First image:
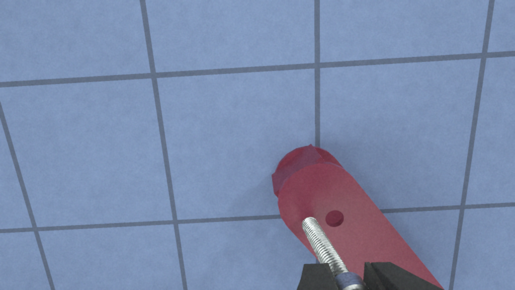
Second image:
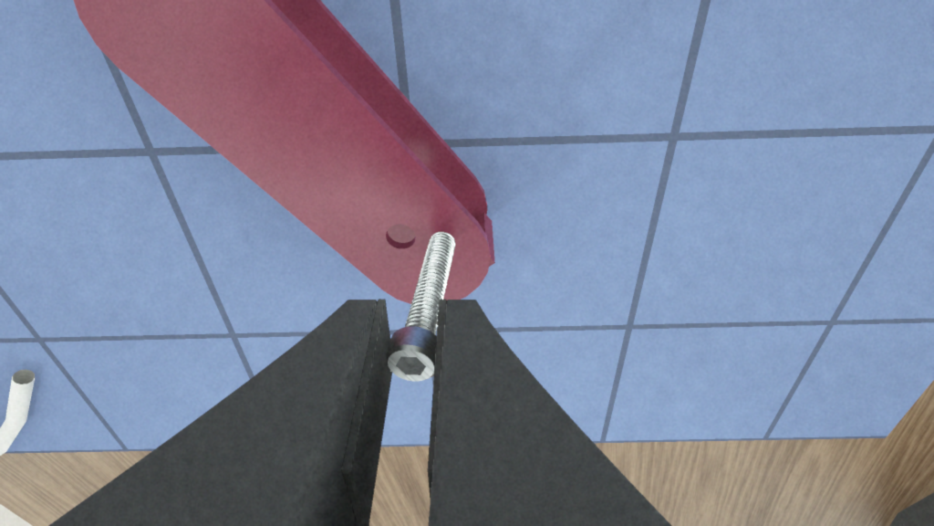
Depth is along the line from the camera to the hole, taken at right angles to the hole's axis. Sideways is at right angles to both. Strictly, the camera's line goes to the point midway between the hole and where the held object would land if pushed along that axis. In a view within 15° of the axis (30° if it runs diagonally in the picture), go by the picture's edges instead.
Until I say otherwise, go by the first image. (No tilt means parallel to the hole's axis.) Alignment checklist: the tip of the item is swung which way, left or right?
left
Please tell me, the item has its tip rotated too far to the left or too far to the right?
Too far to the left.
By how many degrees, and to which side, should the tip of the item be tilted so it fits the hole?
6° to the right
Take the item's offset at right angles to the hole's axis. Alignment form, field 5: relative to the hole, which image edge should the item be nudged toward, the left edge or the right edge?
Right edge
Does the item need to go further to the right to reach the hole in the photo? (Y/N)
Y
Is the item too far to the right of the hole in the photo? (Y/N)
N
